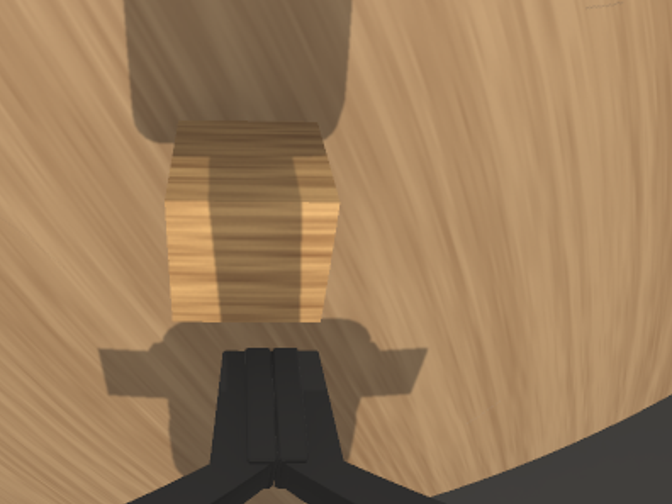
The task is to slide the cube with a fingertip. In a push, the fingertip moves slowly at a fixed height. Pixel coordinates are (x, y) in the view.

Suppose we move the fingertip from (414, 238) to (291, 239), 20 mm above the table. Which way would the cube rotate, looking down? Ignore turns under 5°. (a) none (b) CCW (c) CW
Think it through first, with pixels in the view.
In the view, it goes mostly left.
The center of mass is at (247, 219). Projected to the push's height, it's at (248, 240).
The push's line passes through the center of mass.
Pushing left, through the center of mass, slides it with almost no turn.
Answer: a
